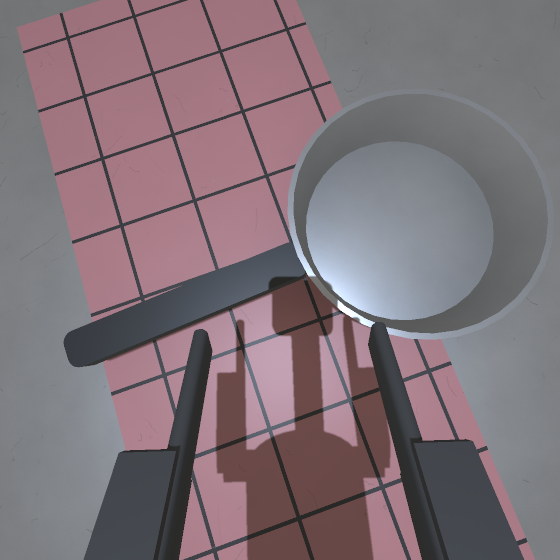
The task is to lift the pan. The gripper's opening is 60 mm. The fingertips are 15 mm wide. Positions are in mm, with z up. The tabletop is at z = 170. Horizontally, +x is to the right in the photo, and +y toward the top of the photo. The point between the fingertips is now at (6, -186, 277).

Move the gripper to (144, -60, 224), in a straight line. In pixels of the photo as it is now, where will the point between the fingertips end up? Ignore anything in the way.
(525, 117)

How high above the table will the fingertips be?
54 mm

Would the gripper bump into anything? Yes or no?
No
